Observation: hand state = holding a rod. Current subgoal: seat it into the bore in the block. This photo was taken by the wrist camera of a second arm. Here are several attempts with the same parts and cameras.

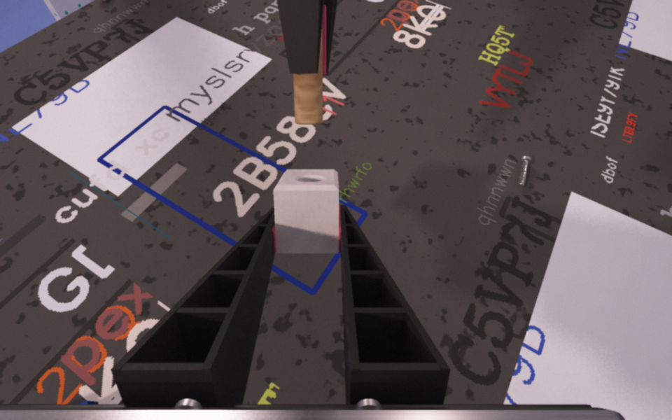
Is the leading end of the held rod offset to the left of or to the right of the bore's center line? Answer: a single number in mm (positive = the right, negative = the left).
0

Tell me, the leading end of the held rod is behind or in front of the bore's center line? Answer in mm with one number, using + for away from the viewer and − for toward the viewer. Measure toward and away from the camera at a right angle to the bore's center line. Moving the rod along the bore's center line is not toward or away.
0
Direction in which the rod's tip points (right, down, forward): [0.00, 0.95, 0.31]

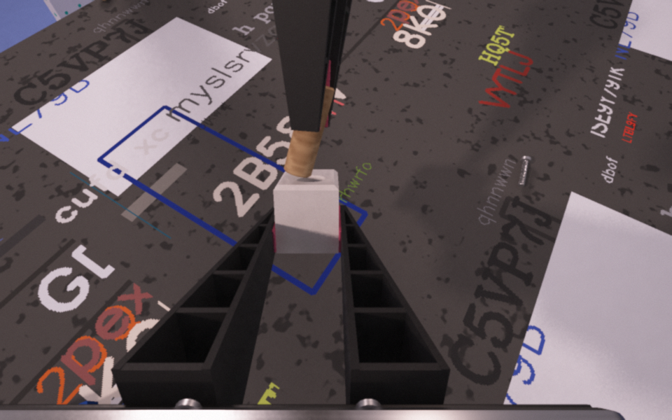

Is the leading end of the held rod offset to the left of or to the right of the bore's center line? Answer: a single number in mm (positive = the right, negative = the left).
-5

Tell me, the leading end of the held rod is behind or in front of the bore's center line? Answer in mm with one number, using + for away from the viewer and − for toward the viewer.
-6
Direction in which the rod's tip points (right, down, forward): [-0.28, 0.90, 0.33]

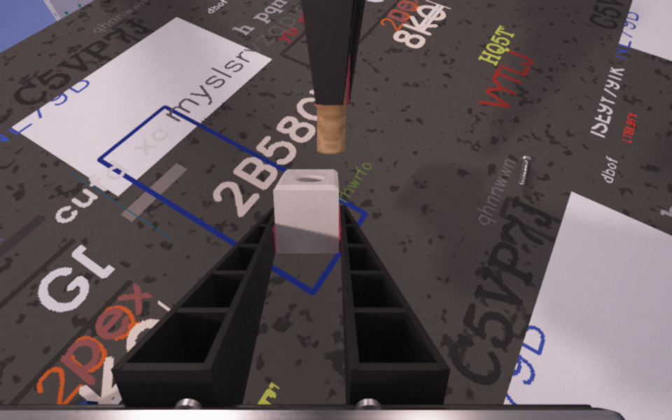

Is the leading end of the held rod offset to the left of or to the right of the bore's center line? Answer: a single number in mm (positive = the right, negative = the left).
9

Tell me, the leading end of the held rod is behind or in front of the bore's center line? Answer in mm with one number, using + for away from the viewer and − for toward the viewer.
-2
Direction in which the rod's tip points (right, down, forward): [-0.01, 0.95, 0.31]

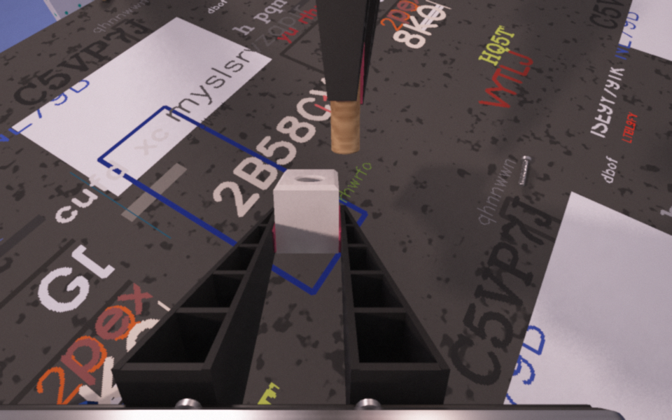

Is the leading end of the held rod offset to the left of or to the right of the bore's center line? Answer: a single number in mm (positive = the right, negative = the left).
15

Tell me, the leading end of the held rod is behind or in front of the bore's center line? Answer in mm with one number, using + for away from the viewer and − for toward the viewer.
-4
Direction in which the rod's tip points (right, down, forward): [0.02, 0.91, 0.40]

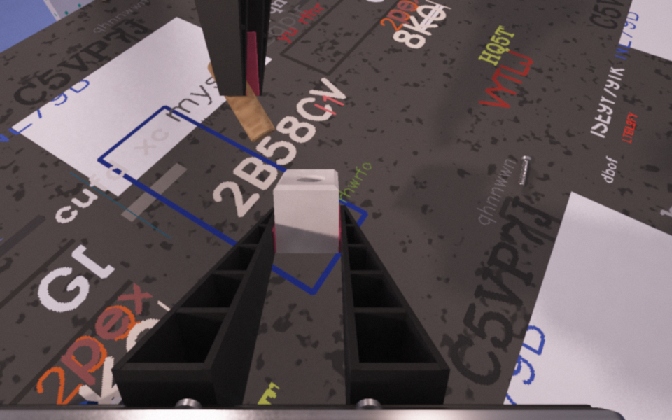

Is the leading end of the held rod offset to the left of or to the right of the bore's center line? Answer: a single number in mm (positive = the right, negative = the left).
-19

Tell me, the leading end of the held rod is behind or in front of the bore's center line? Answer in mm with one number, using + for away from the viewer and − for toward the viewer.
8
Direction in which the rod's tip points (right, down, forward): [0.51, 0.85, 0.12]
